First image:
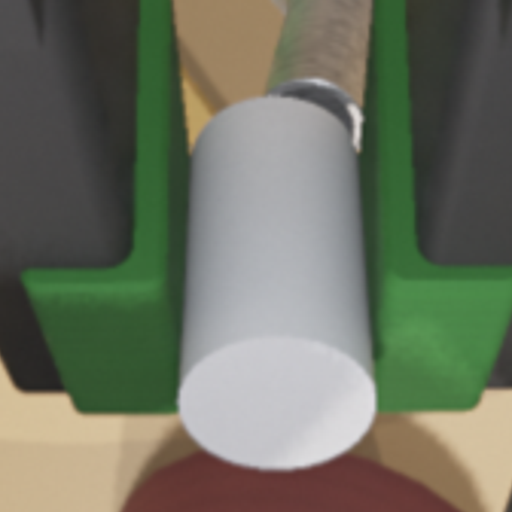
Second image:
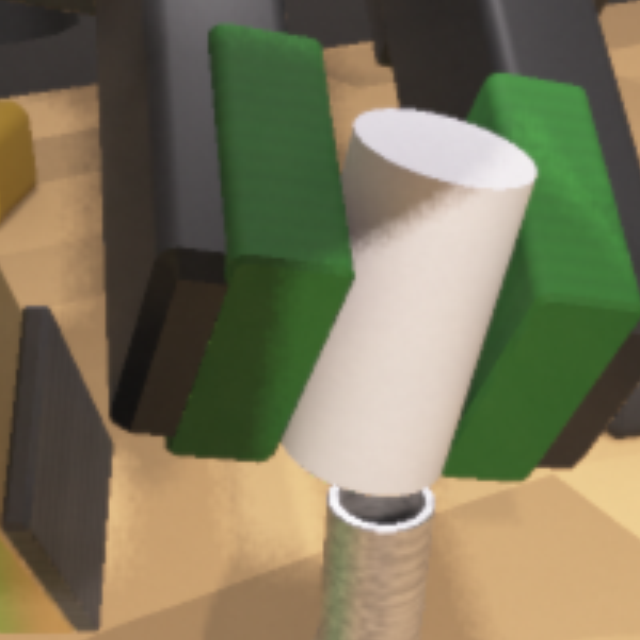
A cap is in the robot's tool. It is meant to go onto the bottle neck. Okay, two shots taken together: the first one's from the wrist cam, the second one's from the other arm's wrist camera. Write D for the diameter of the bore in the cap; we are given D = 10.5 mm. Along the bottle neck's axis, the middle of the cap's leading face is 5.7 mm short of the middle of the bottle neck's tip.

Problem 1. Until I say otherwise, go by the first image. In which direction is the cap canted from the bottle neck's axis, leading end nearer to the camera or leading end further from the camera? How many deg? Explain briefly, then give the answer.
If it were straight, the cap would be seen about 41° from end-on
It's seen about 39° from end-on
Its back end leans 41 - 39 = 2° nearer to the camera, so its leading end points further from the camera
So: 2 degrees further
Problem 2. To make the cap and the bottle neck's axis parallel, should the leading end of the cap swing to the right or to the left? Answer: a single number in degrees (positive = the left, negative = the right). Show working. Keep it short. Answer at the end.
Leading end at [274, 163]
20 mm back along its center line: [276, 323]
If it were straight, that would be at [232, 323]
The difference has a component of 42.6 px to the right
At about 12.51 px/mm, that's 42.6 / 12.51 = 3.4 mm
Its back end leans asin(3.4 / 20) = 10° that way, so its leading end points to the left
So: -10
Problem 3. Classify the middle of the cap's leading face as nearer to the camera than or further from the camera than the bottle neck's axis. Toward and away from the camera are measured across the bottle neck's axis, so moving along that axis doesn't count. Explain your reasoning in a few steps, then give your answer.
The first image: leading end at [274, 163], bottle neck at [311, 125]
The second image: leading end at [360, 450], bottle neck at [381, 498]
Let g be the gap along the axis, d the offset away from the first image's camera, and s the offset to the right in the first image
s ≈ -2.3 mm
In the first image it looks 4.0 mm out along the axis: 0.63 g + 0.78 d + 0.01 s = 4.0
In the second image it looks 4.1 mm out along the axis: 0.81 g - 0.58 d + 0.05 s = 4.1
Solving: g = 5.6 mm, d = 0.6 mm
So: Further
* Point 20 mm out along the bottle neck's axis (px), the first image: [274, 276]
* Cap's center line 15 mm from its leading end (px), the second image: [402, 301]
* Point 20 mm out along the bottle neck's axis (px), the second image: [399, 306]
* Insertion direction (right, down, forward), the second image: [-0.09, 0.80, 0.59]
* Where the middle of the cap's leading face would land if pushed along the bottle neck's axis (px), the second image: [356, 501]
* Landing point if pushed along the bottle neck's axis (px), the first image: [285, 124]
